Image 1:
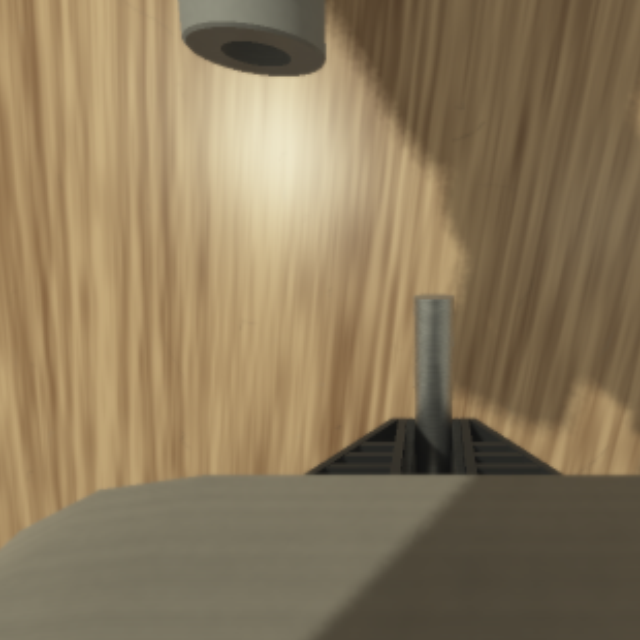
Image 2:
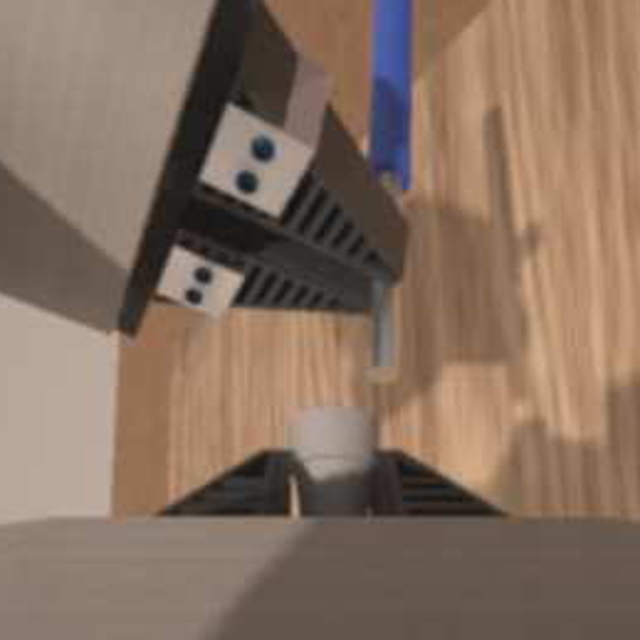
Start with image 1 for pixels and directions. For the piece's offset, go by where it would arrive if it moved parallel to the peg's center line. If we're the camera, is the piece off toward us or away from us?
toward us
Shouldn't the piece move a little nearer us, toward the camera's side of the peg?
No
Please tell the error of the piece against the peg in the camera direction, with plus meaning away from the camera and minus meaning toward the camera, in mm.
-18.3 mm
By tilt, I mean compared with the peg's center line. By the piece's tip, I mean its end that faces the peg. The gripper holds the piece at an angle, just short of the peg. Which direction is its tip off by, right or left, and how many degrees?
Left, 3.2 degrees
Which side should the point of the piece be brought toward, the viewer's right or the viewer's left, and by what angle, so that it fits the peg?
The viewer's right, 3.2°
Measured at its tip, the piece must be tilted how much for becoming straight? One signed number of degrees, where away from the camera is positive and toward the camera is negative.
+4.4°
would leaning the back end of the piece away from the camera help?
no
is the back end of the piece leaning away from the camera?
yes
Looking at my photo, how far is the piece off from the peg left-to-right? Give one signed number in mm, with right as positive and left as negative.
-21.4 mm
